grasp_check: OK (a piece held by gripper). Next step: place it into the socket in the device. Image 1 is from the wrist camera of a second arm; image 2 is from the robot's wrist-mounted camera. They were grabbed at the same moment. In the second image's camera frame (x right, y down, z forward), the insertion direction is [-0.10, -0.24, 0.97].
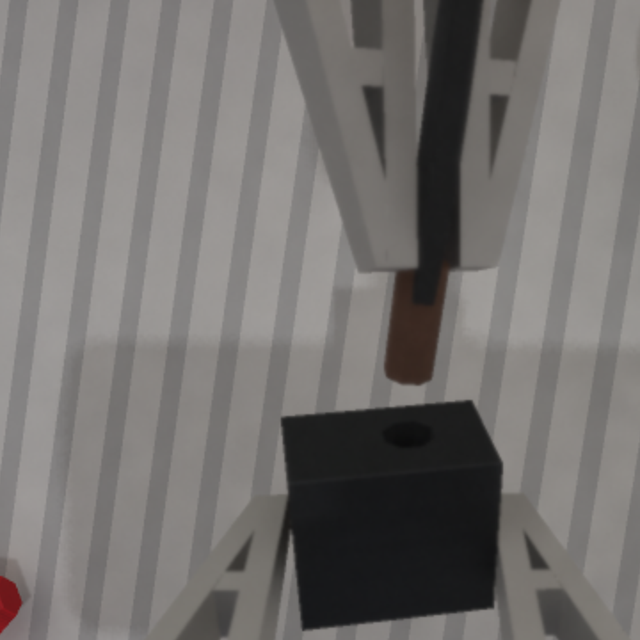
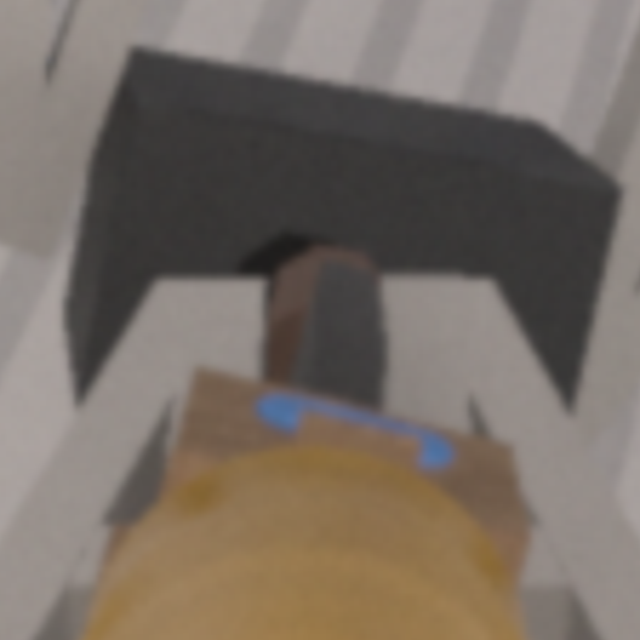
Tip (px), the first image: (407, 375)
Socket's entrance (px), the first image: (408, 434)
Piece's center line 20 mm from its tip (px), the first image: (437, 162)
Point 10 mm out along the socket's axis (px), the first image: (407, 345)
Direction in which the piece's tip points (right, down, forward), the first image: [-0.12, 0.83, 0.54]
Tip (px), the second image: (330, 304)
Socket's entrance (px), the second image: (295, 296)
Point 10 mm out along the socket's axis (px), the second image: (324, 350)
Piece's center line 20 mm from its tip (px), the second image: (322, 420)
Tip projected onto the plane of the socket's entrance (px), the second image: (308, 266)
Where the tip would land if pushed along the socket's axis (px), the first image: (408, 441)

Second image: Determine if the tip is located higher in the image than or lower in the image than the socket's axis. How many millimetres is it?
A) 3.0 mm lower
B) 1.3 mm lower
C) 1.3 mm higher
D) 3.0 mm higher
C

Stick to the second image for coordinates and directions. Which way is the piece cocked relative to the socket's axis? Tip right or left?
Right

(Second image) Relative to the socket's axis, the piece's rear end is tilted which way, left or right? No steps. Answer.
Left

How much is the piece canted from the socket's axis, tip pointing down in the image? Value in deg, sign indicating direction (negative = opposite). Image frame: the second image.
+1
